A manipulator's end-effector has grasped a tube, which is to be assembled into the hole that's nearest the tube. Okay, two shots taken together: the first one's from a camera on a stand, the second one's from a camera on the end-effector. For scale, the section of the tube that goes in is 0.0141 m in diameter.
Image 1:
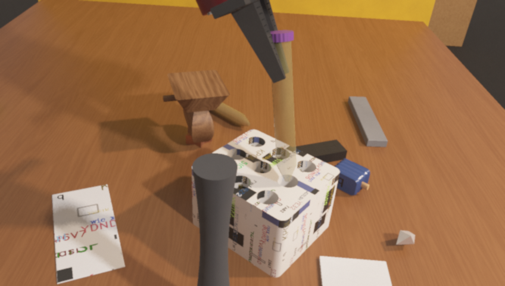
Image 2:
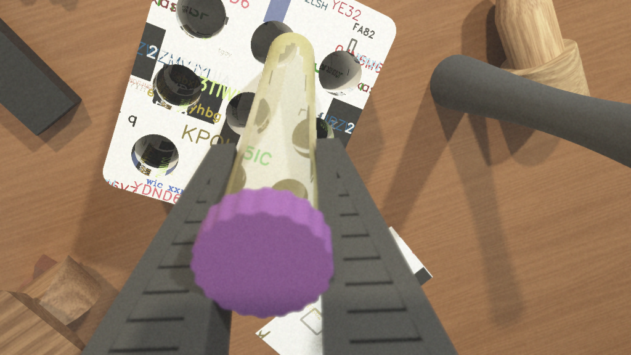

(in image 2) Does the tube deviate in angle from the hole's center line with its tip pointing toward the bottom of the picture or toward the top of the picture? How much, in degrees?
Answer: up, 11°
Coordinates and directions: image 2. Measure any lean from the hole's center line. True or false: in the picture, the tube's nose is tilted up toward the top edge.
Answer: True
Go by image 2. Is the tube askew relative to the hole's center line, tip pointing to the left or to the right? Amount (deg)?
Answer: right, 11°
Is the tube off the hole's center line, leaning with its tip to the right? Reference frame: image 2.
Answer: yes
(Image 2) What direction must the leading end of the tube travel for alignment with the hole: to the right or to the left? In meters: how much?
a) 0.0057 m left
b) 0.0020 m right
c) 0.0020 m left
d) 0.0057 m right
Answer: a
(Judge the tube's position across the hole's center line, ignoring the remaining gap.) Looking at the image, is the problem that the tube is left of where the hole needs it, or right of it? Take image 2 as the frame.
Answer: It's right of it.
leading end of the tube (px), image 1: (287, 180)
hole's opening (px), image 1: (287, 180)
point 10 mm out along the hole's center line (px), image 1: (289, 170)
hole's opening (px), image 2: (274, 45)
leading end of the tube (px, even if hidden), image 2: (293, 45)
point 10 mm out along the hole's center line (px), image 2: (277, 47)
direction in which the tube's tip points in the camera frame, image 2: [0.00, -0.52, 0.85]
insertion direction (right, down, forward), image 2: [-0.19, -0.35, 0.92]
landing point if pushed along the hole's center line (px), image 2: (291, 44)
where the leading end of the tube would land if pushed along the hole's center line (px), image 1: (286, 185)
